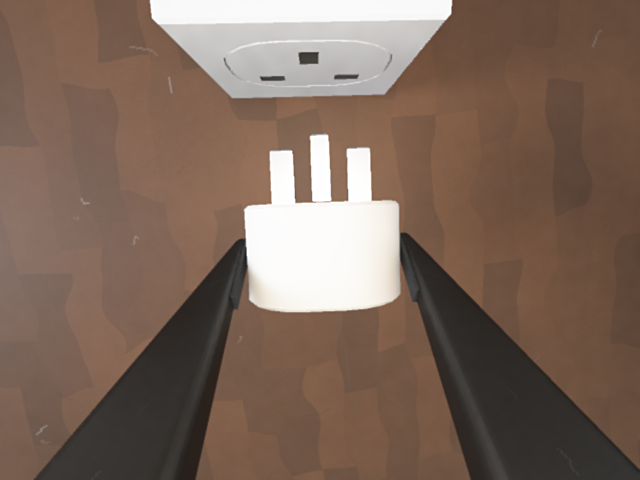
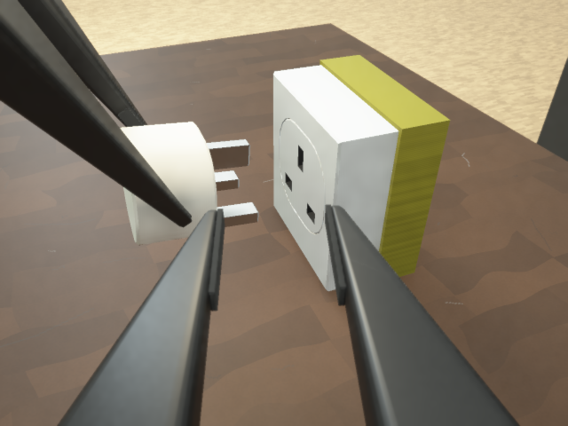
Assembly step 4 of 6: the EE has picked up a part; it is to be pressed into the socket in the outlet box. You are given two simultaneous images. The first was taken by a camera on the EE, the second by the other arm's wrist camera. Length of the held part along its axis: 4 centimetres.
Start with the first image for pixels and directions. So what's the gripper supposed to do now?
Tilt the part's rear end 5° to the far side, pivoting on its leading end. Move the part 2 mm left and 8 mm to the far side. Then guide it straight in.

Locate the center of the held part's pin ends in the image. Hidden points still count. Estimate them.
[319, 143]

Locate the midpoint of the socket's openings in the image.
[309, 67]

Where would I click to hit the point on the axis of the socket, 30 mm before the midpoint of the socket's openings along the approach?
[313, 179]

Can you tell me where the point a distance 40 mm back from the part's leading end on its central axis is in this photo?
[325, 293]

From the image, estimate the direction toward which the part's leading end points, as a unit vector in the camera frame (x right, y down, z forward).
[-0.04, -1.00, -0.08]

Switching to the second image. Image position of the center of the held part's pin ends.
[247, 171]

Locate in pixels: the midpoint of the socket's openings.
[300, 176]

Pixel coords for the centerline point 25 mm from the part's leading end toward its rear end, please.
[174, 180]

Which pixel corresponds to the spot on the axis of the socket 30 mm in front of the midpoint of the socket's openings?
[221, 192]

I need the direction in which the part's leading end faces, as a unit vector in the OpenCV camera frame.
[0.93, -0.14, 0.34]

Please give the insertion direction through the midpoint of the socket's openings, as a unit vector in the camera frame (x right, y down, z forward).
[0.93, -0.21, 0.29]

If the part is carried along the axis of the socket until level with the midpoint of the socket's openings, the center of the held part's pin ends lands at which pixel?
[302, 160]

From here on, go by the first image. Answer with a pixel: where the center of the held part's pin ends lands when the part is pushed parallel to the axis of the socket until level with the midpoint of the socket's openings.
[316, 57]
